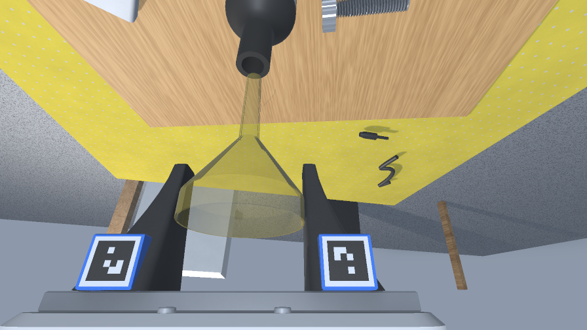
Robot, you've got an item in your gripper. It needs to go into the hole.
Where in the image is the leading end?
(254, 78)
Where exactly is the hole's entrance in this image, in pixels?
(252, 66)
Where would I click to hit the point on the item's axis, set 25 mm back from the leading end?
(251, 114)
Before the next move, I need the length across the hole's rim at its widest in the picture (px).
23
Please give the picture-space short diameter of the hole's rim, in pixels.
18
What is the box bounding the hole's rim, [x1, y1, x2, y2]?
[241, 56, 264, 74]
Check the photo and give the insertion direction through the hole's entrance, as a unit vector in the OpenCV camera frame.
[0.05, -0.88, 0.47]
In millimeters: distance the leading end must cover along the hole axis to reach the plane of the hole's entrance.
9.8 mm
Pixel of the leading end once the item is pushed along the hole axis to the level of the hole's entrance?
(256, 66)
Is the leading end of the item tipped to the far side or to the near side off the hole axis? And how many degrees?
1° to the far side
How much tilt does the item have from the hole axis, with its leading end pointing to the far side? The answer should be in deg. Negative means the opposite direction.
+1
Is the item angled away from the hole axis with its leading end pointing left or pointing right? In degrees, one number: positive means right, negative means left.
-2
